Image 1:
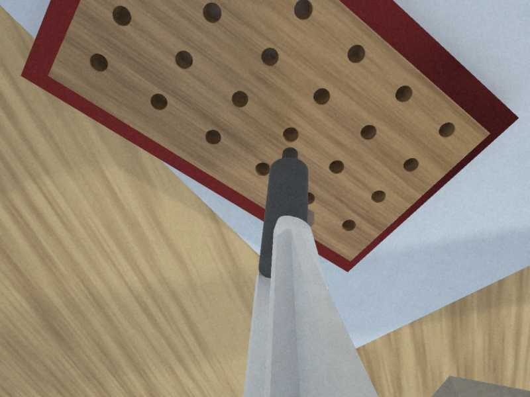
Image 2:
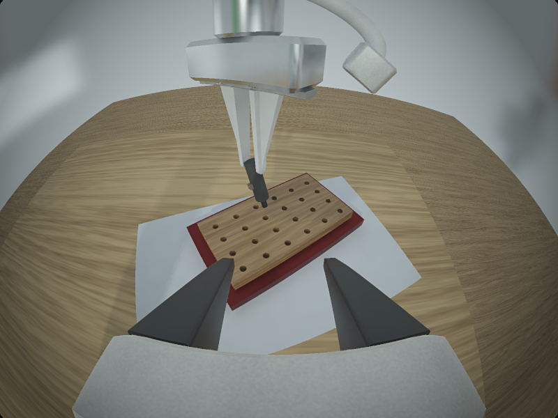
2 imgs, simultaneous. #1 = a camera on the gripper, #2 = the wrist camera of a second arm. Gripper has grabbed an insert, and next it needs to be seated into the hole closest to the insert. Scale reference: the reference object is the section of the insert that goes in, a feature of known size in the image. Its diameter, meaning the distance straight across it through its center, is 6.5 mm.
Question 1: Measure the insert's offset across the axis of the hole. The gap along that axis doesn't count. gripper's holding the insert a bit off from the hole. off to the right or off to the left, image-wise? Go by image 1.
to the left
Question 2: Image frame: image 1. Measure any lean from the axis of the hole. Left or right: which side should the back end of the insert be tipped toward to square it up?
Right
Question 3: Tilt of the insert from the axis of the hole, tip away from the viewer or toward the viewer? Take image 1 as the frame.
Toward
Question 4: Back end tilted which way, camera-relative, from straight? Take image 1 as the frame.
Away from the camera.
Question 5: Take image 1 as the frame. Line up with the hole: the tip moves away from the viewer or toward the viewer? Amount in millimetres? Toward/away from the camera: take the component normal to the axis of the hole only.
Toward, 0.5 mm
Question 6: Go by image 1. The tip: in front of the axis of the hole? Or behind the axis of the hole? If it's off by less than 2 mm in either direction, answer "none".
none
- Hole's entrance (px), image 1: (290, 135)
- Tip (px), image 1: (290, 153)
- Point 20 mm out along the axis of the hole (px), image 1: (293, 153)
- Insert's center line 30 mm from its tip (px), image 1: (286, 206)
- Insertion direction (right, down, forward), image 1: [0.00, -0.52, 0.86]
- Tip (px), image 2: (265, 206)
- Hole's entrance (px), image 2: (265, 217)
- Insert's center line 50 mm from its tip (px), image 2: (252, 166)
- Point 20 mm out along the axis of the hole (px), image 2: (265, 206)
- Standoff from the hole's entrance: 18.3 mm
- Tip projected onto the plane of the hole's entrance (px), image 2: (265, 216)
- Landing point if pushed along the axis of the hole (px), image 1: (287, 136)
